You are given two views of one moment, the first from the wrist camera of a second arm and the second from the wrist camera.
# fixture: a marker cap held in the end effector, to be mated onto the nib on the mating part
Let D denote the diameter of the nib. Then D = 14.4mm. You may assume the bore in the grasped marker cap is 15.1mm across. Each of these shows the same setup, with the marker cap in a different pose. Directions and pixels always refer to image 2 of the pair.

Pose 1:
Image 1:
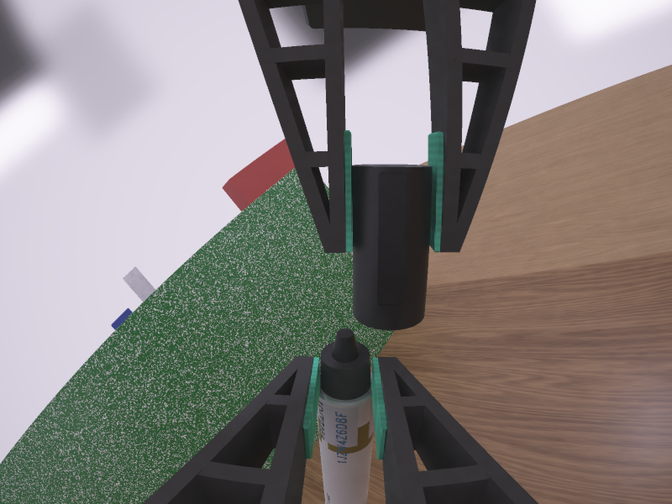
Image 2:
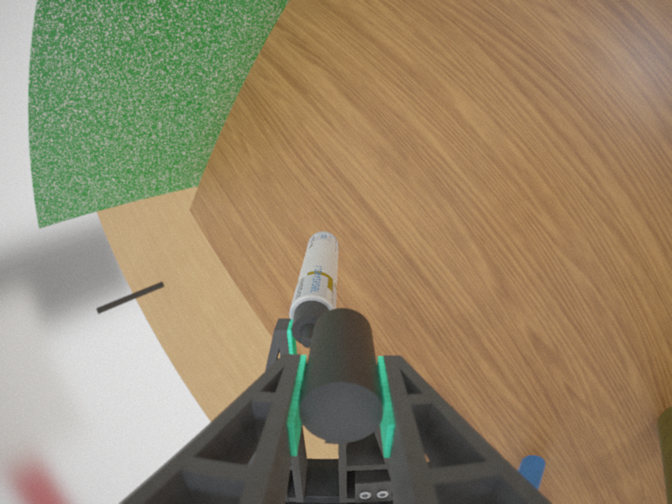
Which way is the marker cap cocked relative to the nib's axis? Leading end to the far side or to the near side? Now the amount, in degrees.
5° to the far side
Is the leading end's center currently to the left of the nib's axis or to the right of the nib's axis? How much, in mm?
11 mm right
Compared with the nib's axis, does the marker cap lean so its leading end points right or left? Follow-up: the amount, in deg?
1° right
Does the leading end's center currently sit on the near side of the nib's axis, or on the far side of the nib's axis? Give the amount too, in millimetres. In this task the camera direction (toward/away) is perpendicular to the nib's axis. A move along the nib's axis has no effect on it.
6 mm to the near side
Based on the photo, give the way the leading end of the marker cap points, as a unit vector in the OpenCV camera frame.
[0.02, -0.26, 0.96]
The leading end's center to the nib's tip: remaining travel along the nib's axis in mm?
2 mm

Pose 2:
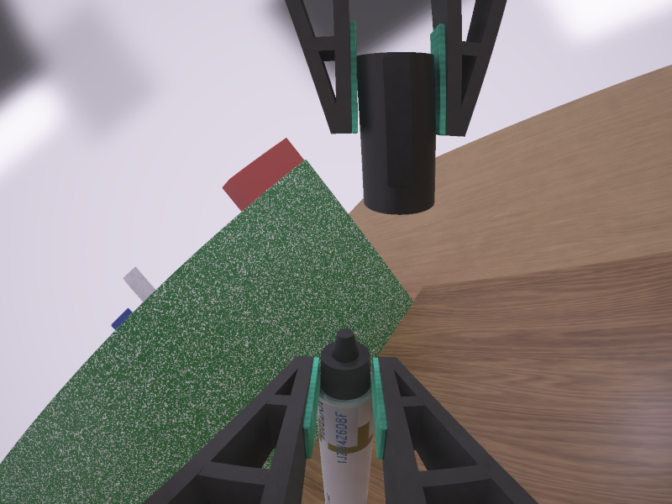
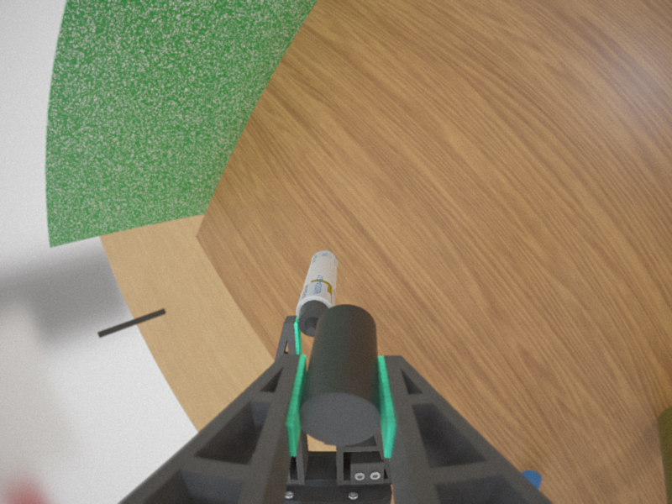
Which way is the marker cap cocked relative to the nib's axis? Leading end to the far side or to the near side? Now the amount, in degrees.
6° to the near side
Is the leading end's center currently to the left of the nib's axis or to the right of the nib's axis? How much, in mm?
12 mm right
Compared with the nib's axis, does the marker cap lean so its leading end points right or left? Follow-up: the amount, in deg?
2° right
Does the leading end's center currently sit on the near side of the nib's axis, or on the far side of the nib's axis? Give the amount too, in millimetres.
19 mm to the near side
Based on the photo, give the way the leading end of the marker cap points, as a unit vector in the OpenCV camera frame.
[0.07, -0.36, 0.93]
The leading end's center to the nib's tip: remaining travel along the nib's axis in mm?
30 mm

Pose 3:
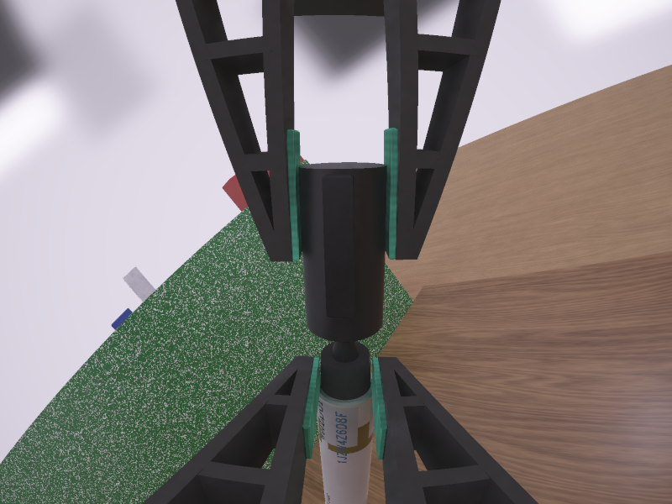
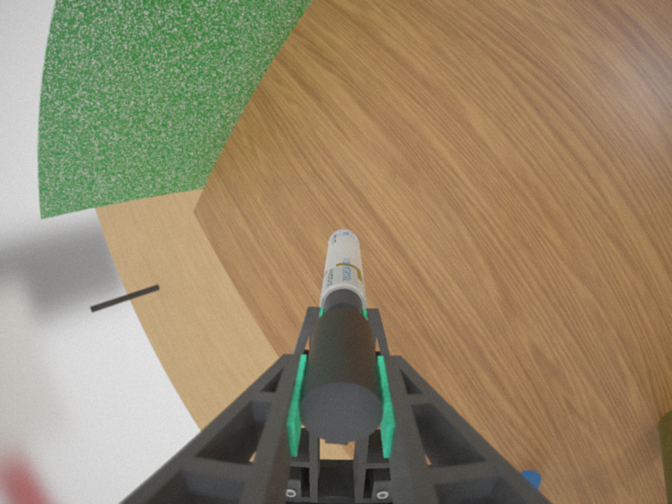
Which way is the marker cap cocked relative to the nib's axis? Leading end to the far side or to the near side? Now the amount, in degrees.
3° to the far side
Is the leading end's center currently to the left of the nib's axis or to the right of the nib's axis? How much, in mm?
0 mm
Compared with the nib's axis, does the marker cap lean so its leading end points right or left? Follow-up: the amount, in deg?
0°
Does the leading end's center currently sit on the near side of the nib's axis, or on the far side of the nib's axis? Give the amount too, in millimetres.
0 mm
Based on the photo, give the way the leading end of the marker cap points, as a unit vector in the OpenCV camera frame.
[0.02, -0.26, 0.96]
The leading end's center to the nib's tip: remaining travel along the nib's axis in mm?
3 mm

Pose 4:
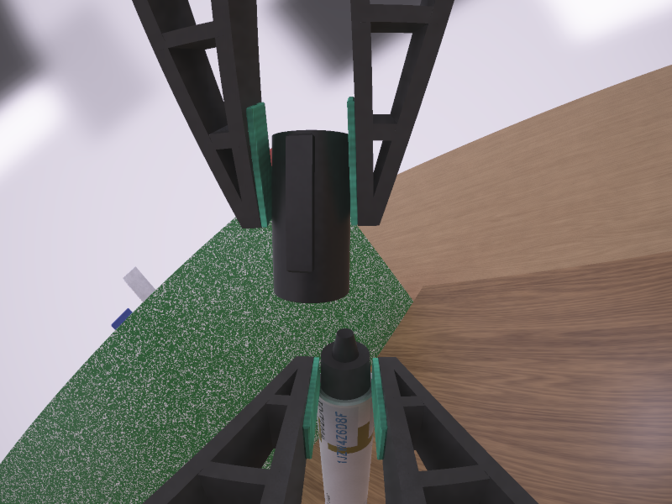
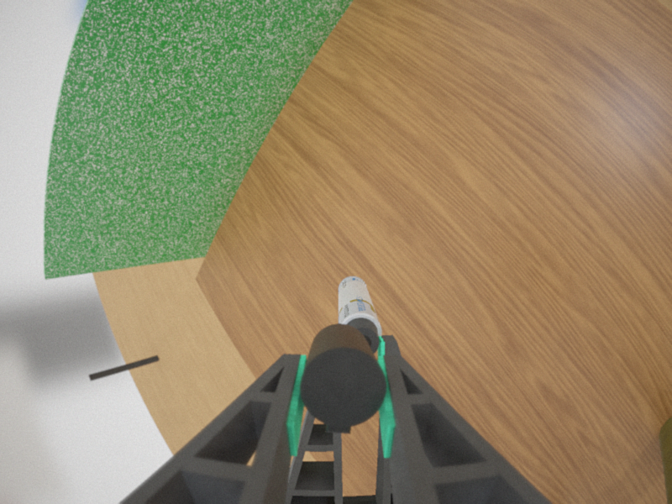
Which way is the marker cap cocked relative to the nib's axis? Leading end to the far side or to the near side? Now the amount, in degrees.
11° to the far side
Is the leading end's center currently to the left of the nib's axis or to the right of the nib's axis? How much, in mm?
8 mm left
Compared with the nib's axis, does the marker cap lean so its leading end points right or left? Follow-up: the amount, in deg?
2° left
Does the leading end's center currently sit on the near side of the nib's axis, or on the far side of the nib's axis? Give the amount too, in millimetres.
5 mm to the near side
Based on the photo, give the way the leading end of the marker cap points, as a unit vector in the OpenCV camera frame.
[-0.01, 0.07, 1.00]
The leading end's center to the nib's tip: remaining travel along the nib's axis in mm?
10 mm

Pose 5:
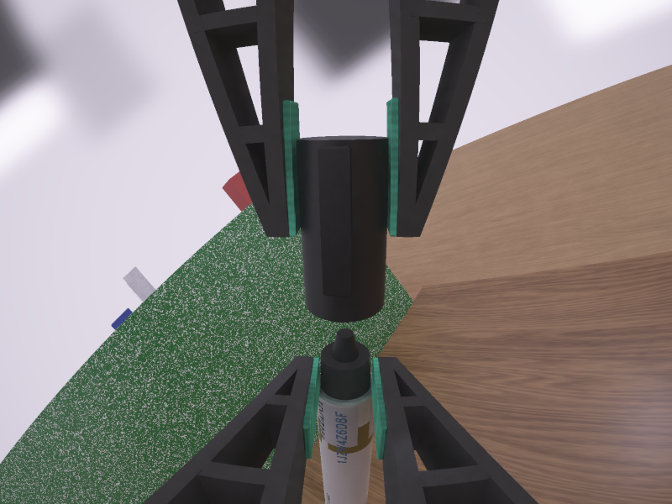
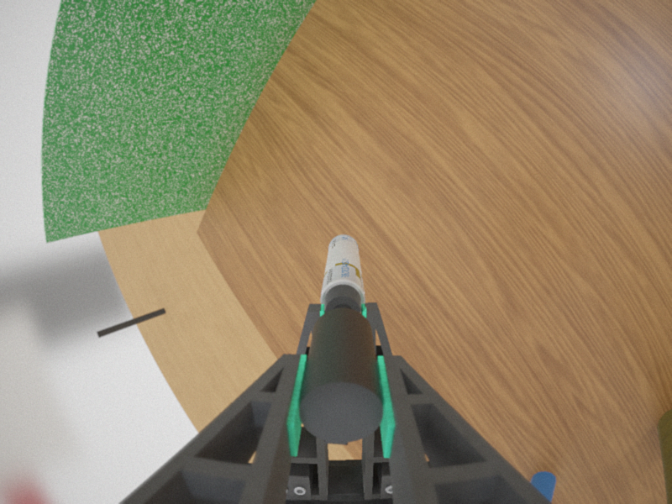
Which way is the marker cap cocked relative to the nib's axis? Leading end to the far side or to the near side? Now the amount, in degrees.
0°
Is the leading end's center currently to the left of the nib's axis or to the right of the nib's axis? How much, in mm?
0 mm
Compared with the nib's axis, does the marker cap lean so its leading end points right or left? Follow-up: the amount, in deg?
0°
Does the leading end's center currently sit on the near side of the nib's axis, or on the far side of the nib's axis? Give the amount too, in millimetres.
0 mm
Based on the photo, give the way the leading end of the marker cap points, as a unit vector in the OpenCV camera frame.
[0.02, -0.26, 0.96]
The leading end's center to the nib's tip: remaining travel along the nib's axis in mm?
9 mm
